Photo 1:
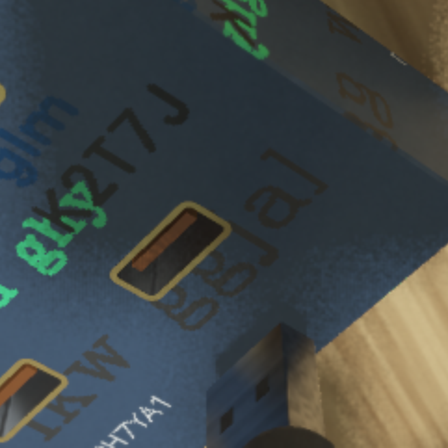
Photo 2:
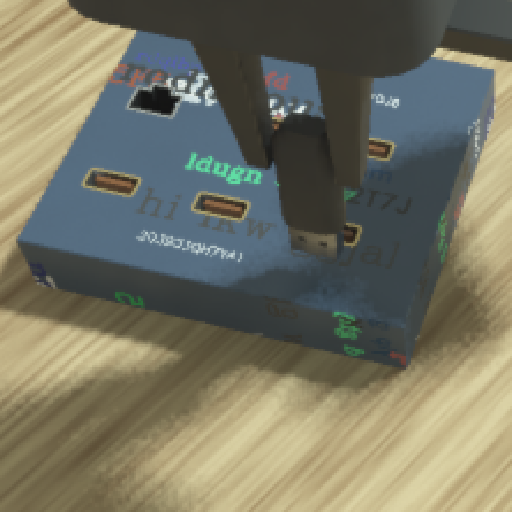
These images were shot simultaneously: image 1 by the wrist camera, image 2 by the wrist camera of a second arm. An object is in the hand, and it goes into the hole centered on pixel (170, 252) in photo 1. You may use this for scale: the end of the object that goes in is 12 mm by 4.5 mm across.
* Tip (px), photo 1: x=259, y=364
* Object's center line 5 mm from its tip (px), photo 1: x=262, y=408
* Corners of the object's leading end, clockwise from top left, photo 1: x=205, y=389, x=281, y=319, x=315, y=339, x=239, y=407
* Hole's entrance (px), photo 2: x=332, y=230
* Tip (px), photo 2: x=317, y=247
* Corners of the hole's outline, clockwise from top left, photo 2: x=311, y=217, x=359, y=228, x=353, y=244, x=304, y=233
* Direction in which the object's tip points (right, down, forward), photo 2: [-0.06, 0.55, 0.83]
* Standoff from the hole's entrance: 9 mm
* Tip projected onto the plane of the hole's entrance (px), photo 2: x=320, y=268
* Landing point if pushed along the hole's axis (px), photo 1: x=257, y=295

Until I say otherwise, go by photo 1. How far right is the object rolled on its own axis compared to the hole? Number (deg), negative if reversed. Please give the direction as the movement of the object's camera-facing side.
0

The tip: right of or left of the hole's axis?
Right

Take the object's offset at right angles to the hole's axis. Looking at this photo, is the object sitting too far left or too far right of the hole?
It's sitting too far right.

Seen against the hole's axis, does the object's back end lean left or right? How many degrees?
1° right

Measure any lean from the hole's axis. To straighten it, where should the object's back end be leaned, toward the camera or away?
It should be leaned away from the camera.

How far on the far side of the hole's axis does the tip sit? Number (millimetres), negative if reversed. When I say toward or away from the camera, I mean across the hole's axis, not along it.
6

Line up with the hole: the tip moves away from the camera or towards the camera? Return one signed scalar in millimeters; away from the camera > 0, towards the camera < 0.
-6
